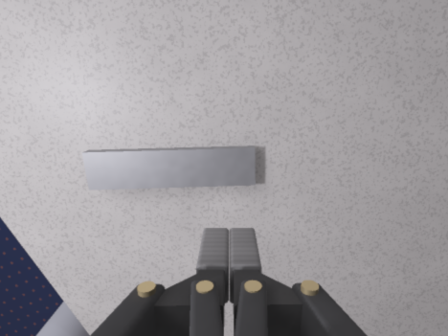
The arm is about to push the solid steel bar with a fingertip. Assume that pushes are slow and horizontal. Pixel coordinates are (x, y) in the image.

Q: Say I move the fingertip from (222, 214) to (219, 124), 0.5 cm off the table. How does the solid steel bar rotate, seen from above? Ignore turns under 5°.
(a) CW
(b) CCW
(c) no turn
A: b
